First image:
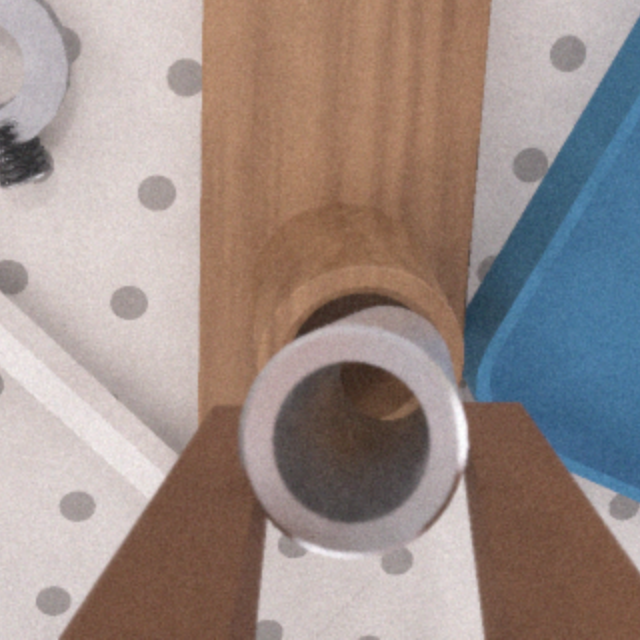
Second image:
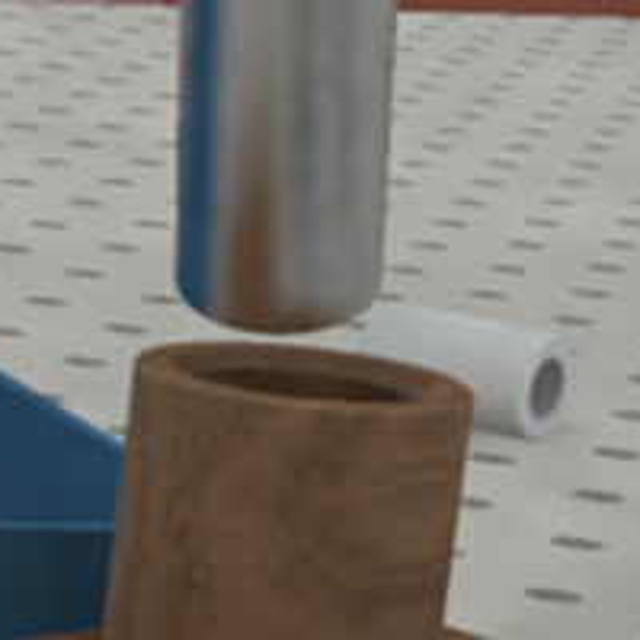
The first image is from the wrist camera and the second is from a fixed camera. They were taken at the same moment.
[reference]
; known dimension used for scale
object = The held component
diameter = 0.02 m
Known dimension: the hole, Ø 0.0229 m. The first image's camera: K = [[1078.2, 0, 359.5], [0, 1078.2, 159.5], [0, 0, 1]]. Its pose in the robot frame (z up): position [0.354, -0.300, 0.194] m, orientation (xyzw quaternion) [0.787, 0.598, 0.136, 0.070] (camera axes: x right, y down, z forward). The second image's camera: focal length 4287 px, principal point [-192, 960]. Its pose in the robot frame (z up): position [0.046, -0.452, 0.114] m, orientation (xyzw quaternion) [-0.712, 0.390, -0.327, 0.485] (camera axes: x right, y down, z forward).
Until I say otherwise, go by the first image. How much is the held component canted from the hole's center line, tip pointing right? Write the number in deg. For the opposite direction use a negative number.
4

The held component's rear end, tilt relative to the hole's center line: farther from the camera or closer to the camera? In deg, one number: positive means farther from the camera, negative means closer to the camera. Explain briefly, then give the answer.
Tip at [386, 373]
50 mm back along its center line: [365, 414]
If it were straight, that would be at [458, 590]
The difference has a component of 169.3 px closer to the camera
At about 8.16 px/mm, that's 169.3 / 8.16 = 20.7 mm
Its rear end leans asin(20.7 / 50) = 24° that way, so its tip points farther from the camera
Answer: -24

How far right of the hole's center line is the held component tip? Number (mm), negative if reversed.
3.1

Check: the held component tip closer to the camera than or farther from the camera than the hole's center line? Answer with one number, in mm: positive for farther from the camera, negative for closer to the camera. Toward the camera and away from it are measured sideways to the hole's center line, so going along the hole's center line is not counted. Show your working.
The first image: tip at [386, 373], hole at [362, 363]
The second image: tip at [278, 276], hole at [304, 374]
Let g be the gap along the axis, d the offset away from the first image's camera, and s the offset to the right in the first image
s ≈ 3.1 mm
In the first image it looks 2.3 mm out along the axis: 0.46 g + 0.89 d - 0.02 s = 2.3
In the second image it looks 9.0 mm out along the axis: 0.98 g + 0.16 d + 0.06 s = 9.0
Solving: g = 9.3 mm, d = -2.2 mm
Answer: -2.2
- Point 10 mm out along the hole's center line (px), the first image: [371, 394]
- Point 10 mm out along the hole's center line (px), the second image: [317, 272]
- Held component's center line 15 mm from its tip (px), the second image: [283, 142]
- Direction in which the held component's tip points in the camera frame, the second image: [0.04, 0.74, 0.67]
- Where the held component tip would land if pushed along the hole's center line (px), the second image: [266, 372]
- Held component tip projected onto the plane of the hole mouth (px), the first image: [377, 345]
